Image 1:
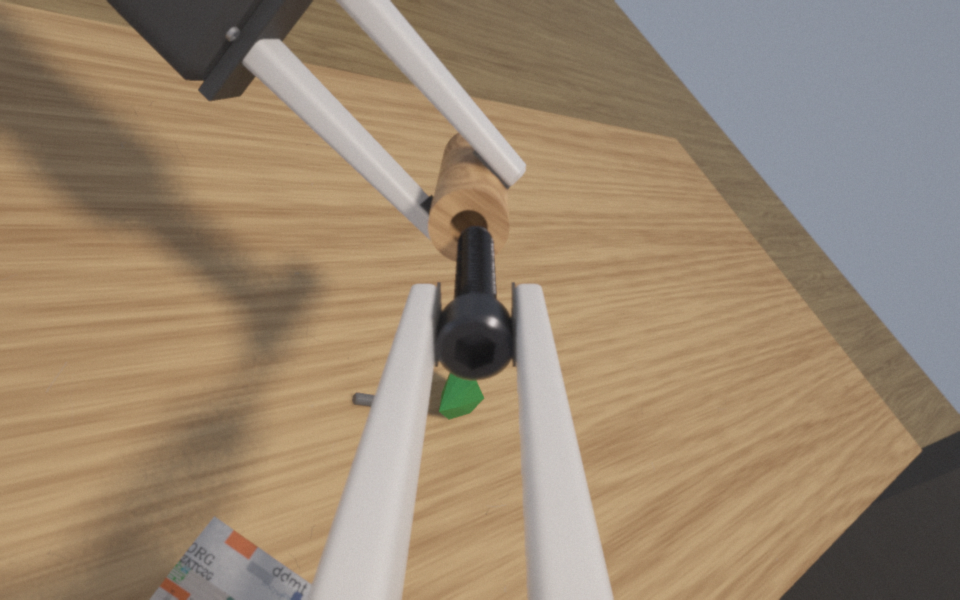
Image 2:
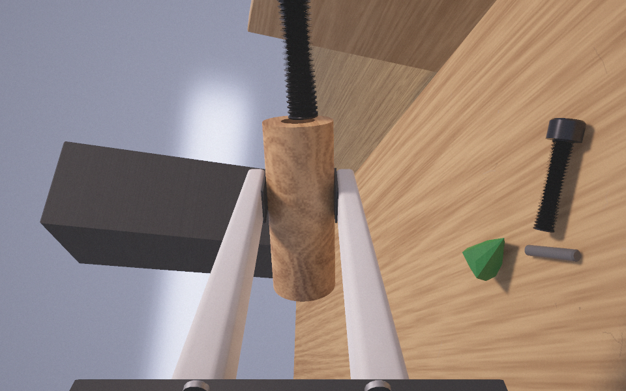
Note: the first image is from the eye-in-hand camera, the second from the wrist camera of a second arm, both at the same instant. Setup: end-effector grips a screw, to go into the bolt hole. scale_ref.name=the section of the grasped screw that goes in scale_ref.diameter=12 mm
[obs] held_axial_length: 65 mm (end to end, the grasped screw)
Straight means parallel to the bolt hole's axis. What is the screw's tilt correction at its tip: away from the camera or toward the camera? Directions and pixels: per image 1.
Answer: The tip needs 2° toward the camera.
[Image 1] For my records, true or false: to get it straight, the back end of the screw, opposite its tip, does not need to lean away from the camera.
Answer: False
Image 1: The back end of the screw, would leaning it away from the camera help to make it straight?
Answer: Yes
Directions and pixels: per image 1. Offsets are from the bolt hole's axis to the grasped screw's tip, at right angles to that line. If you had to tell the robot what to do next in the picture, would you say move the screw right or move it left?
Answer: I'd say move it left.
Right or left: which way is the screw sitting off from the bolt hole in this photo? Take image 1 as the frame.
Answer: right
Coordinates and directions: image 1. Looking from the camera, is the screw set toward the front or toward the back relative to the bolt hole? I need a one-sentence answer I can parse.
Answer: It is set toward the back.
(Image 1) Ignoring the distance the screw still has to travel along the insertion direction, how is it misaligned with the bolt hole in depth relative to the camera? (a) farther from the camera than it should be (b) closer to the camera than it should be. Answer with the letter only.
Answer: a
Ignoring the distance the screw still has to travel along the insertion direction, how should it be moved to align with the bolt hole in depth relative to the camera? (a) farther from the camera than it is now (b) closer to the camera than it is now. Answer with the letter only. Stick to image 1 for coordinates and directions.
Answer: b
